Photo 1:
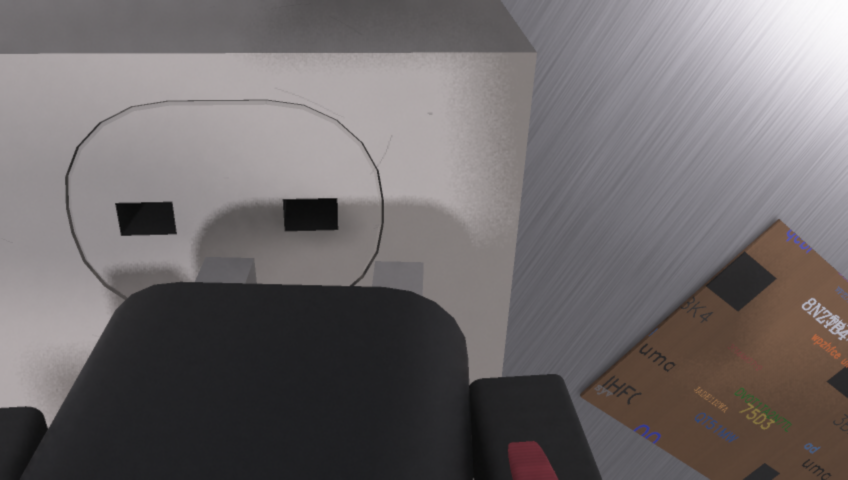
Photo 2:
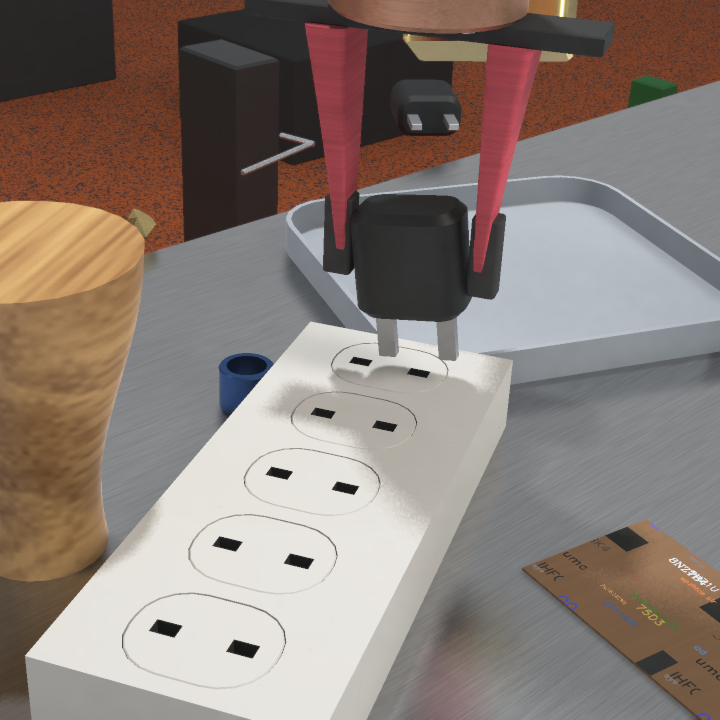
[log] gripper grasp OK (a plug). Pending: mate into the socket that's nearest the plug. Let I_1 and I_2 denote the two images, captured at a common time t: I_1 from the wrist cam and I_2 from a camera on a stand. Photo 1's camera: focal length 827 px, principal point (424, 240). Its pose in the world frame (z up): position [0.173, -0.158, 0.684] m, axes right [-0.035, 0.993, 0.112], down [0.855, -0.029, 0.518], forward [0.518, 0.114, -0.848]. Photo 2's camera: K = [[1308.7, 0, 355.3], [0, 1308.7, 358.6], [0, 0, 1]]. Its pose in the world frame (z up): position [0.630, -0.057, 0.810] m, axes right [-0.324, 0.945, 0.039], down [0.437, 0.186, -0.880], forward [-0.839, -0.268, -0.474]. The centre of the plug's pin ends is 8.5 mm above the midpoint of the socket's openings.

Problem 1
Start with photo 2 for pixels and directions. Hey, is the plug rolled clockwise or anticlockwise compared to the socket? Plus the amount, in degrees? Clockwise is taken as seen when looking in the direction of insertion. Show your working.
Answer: Across its tip, its midline runs from (380, 354) to (457, 359)
Matched to the socket, that would run from (381, 353) to (457, 359)
So it's rolled about 1° anticlockwise
=> anticlockwise, 1°

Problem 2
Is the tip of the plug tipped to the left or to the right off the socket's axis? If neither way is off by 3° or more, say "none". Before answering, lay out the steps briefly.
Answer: Tip at (418, 356)
50 mm back along its center line: (409, 224)
If it were straight, that would be at (428, 225)
The difference has a component of 18.8 px to the left
At about 2.97 px/mm, that's 18.8 / 2.97 = 6.3 mm
Its rear end leans asin(6.3 / 50) = 7° that way, so its tip points to the right
=> right

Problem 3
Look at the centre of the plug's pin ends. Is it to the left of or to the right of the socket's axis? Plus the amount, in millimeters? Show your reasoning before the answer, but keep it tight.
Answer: Tip at (418, 356), socket at (389, 367)
Gap along the axis ≈ 8.5 mm
Pushed straight in, it lands at (417, 377)
Its miss has a component of 28.4 px to the right
Scale that way ≈ 2.78 px/mm
Offset = 28.4 / 2.78 = 10.2 mm
=> right, 10.2 mm

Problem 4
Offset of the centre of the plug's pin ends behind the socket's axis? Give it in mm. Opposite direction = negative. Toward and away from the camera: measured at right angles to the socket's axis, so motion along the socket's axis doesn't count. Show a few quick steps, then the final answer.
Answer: Photo 2: tip at (418, 356), socket at (389, 367)
Photo 1: tip at (315, 270), socket at (229, 216)
Let g be the gap along the axis, d the offset away from photo 2's camera, and s the offset to the right in photo 2
s ≈ 10.2 mm
In photo 2 it looks 4.3 mm out along the axis: 0.88 g + 0.48 d - 0.01 s = 4.3
In photo 1 it looks 5.0 mm out along the axis: 0.5 g - 0.76 d - 0.41 s = 5.0
Solving: g = 8.5 mm, d = -6.5 mm
=> -6.5

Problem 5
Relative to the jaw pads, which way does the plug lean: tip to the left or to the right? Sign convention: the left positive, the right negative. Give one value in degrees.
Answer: -7

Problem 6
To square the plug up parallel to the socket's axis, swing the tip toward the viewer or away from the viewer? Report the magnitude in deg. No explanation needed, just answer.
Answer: away, 2°

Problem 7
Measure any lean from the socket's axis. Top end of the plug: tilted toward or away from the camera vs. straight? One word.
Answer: away

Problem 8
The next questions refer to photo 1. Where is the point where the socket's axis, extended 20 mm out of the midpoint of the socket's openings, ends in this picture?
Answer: (214, 302)

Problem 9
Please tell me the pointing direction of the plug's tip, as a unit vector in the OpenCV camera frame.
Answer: [0.02, -0.52, 0.85]

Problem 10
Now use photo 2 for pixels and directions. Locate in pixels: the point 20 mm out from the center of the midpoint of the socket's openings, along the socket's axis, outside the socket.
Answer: (392, 317)

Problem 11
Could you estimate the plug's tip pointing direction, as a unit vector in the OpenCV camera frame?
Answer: [0.09, 0.89, 0.44]

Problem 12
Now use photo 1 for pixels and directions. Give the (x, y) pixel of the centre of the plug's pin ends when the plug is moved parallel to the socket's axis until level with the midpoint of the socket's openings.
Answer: (315, 236)

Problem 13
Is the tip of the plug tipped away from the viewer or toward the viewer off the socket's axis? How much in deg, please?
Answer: toward, 1°
